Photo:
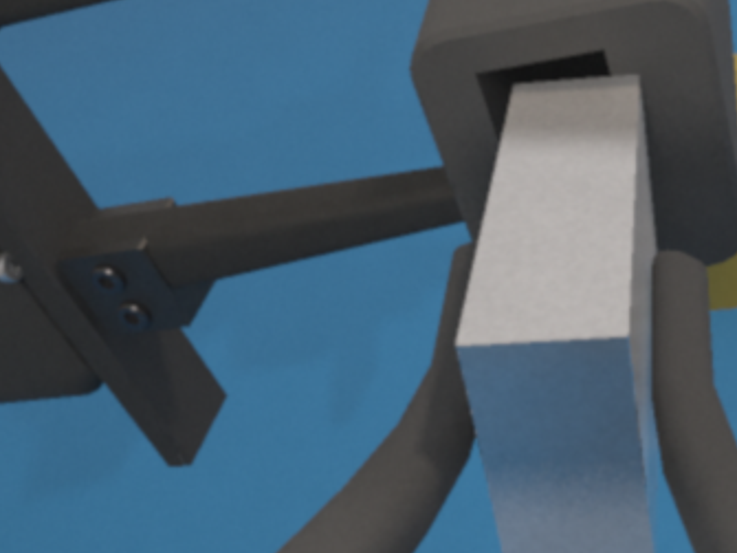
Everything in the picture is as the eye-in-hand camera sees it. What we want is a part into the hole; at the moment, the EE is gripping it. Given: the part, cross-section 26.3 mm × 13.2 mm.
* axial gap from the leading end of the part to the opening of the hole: 1.6 mm
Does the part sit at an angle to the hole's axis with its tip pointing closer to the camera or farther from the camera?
farther
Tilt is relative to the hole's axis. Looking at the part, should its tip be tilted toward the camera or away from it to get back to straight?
toward
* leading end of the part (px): (590, 186)
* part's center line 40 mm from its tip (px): (566, 433)
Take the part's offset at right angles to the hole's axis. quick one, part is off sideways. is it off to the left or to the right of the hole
to the right
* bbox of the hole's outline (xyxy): [475, 49, 655, 267]
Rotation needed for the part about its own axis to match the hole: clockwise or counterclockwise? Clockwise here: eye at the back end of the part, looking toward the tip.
counterclockwise
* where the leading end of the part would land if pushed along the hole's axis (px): (590, 178)
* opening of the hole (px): (569, 166)
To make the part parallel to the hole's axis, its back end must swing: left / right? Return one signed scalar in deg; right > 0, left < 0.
1
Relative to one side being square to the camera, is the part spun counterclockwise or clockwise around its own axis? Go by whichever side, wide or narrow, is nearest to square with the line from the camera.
counterclockwise
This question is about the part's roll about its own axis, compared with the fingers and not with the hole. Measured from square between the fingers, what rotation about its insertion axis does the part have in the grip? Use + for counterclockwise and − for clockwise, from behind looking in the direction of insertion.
10°
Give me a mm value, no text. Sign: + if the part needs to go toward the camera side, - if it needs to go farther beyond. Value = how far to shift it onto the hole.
1.4
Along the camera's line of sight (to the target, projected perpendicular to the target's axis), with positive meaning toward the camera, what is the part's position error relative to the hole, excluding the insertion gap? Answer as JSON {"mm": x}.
{"mm": -1.4}
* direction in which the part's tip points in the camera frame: [0.07, -0.59, 0.80]
